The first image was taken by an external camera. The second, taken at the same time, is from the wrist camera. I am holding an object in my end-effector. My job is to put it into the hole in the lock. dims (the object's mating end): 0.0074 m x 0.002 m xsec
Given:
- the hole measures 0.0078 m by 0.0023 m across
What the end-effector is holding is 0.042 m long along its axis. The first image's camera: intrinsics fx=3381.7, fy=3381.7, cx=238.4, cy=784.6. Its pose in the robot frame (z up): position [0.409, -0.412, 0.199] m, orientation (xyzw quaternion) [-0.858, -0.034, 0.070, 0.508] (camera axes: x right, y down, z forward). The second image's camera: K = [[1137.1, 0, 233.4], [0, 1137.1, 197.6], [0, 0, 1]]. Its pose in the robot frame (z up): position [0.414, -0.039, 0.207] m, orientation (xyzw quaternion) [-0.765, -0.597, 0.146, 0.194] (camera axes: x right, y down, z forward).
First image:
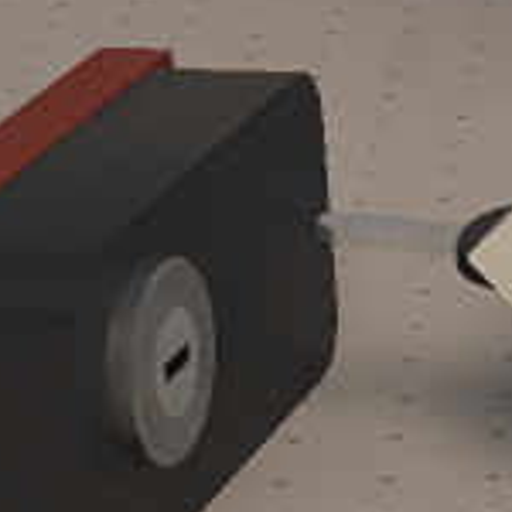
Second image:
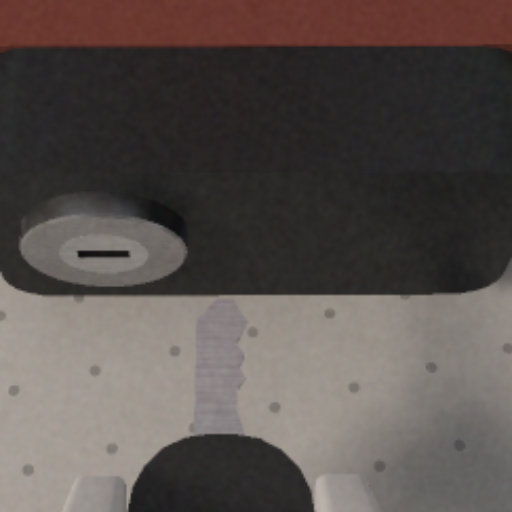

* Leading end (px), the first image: (320, 224)
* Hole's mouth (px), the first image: (176, 362)
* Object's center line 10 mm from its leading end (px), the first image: (398, 232)
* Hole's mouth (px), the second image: (103, 254)
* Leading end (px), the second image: (224, 301)
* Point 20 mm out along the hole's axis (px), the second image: (97, 381)
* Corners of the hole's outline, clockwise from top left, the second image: (77, 250), (129, 250), (130, 257), (78, 257)
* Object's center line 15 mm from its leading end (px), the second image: (222, 410)
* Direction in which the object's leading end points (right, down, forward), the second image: [0.01, -0.90, 0.43]
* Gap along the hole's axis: 12.7 mm
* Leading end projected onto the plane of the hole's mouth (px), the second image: (223, 218)
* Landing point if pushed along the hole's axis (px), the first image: (223, 220)
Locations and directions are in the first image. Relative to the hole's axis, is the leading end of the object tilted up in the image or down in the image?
Up
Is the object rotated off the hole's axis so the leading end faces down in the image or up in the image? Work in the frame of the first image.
Up
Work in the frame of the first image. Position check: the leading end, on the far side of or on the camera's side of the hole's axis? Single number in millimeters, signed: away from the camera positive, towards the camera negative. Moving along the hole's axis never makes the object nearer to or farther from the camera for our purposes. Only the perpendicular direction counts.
+12.5
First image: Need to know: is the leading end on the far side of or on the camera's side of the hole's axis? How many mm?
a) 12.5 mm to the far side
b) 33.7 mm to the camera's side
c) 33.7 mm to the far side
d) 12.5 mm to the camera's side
a
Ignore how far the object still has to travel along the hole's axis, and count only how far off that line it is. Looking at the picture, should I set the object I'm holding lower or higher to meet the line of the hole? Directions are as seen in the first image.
lower
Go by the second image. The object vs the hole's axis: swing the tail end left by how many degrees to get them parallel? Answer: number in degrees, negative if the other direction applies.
-1
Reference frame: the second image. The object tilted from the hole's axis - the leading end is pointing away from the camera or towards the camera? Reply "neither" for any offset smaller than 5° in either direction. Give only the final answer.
neither
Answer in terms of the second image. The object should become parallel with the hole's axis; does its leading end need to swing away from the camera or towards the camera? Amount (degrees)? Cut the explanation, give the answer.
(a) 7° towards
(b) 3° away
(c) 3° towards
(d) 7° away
b
